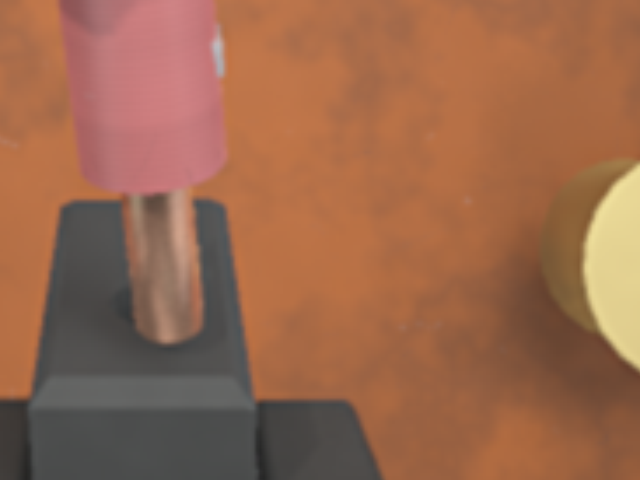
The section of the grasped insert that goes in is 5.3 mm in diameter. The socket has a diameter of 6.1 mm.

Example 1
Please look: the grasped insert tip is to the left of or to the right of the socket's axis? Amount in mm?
1.9 mm right
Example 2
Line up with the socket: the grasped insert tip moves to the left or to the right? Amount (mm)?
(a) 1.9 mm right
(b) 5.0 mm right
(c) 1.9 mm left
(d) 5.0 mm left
c
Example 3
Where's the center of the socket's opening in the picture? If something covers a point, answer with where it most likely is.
(146, 302)
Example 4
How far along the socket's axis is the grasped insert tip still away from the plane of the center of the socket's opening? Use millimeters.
2.5 mm
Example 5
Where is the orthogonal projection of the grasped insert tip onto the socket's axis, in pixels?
(145, 277)
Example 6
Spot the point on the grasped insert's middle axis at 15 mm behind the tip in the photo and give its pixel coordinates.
(151, 149)
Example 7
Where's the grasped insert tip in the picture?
(170, 323)
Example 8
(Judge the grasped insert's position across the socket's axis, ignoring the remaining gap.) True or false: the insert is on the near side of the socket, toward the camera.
True
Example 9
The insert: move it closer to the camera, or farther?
Farther
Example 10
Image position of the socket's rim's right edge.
(181, 302)
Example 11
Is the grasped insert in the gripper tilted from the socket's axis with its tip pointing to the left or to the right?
right
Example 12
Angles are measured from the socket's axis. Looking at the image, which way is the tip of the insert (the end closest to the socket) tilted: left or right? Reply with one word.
right
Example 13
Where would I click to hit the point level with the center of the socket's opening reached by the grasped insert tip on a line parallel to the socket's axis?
(170, 350)
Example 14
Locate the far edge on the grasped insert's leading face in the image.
(169, 304)
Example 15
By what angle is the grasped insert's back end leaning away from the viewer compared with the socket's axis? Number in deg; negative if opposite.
1.0
